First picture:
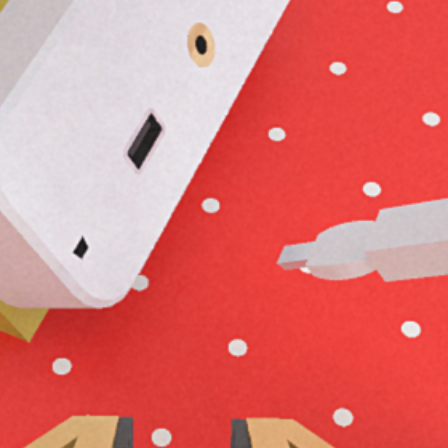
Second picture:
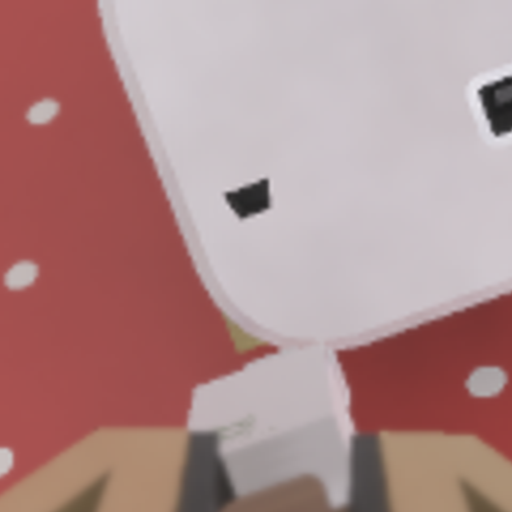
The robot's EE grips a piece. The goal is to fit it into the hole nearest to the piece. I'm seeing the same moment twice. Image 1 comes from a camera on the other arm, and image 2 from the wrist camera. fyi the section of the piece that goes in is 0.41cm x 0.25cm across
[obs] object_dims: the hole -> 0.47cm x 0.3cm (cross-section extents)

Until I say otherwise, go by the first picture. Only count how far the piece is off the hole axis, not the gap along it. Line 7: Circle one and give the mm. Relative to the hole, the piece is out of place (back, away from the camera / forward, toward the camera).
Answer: Back, away from the camera, 5 mm

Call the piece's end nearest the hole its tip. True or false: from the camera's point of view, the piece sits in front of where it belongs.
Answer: False

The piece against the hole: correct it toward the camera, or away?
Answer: toward the camera

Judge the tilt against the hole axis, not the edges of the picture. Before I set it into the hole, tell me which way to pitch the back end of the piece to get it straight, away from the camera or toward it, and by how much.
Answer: Away from the camera by 2°

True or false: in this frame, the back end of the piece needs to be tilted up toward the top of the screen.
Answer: False

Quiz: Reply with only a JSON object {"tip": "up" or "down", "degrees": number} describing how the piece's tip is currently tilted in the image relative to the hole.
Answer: {"tip": "down", "degrees": 5}

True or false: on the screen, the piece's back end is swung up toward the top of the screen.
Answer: True

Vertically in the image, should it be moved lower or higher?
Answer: Higher
